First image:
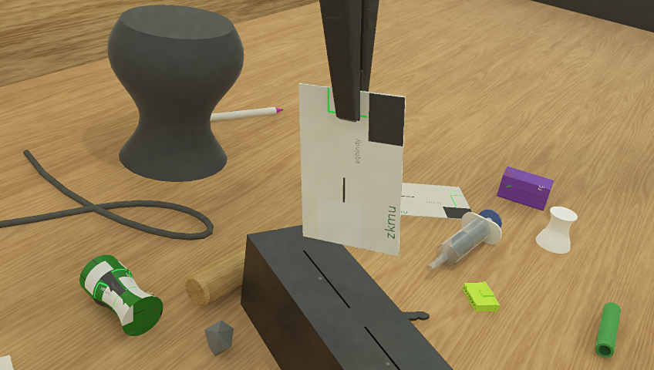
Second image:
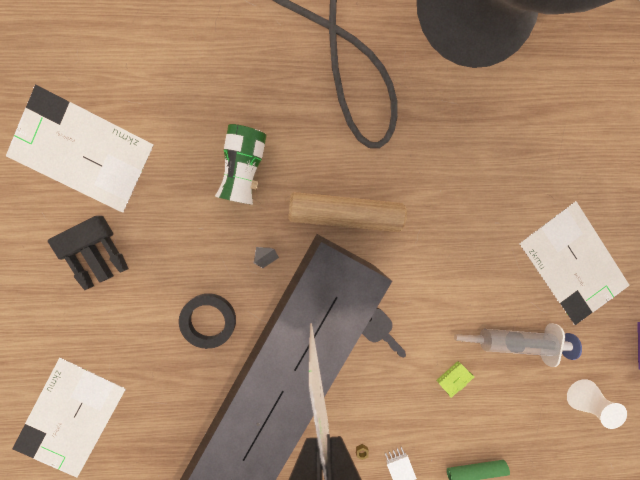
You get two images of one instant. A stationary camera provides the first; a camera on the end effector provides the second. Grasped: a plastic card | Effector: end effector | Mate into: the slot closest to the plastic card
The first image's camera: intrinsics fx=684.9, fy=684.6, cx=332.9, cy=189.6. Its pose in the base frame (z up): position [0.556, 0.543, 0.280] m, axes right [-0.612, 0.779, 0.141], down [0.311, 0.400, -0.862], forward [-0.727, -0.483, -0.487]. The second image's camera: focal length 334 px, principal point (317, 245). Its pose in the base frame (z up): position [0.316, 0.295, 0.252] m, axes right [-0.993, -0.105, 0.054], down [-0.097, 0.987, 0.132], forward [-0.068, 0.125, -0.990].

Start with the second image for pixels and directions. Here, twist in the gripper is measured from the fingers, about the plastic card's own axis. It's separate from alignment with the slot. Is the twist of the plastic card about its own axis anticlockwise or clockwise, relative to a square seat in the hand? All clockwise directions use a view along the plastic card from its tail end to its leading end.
Anticlockwise

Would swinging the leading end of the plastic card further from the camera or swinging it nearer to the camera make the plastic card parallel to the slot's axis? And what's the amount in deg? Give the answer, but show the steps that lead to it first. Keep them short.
If it were straight, the plastic card would be seen about 28° from end-on
It's seen about 20° from end-on
Its tail end leans 28 - 20 = 8° nearer to the camera, so its leading end points further from the camera
Final answer: Nearer, 8°

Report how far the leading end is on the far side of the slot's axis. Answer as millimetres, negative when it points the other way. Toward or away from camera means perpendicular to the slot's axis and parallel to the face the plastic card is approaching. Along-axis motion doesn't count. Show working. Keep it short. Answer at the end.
The second image: leading end at (319, 371), slot at (315, 334)
The first image: leading end at (349, 245), slot at (325, 277)
Let g be the gap along the axis, d the offset away from the second image's camera, and s the offset to the right in the second image
s ≈ -0.6 mm
In the second image it looks 20.0 mm out along the axis: 0.38 g + 0.92 d = 20.0
In the first image it looks 18.7 mm out along the axis: 0.8 g - 0.21 d + 0.56 s = 18.7
Solving: g = 26.6 mm, d = 10.7 mm
Final answer: 10.7

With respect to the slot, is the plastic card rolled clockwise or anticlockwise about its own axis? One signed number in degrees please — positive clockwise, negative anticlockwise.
-38

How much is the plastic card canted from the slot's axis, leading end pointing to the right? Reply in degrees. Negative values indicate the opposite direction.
1

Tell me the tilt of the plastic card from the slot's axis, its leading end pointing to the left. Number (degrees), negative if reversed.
-1
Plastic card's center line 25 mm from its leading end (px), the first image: (349, 203)
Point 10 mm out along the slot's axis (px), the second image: (316, 340)
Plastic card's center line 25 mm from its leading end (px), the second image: (320, 390)
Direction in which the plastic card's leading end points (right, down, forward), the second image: [-0.02, 0.02, 1.00]
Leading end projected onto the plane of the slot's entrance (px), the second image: (316, 350)
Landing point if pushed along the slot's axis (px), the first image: (342, 285)

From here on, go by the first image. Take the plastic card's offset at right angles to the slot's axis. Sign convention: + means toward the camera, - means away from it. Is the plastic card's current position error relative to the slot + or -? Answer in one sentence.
The error is +.

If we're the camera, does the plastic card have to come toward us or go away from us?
away from us
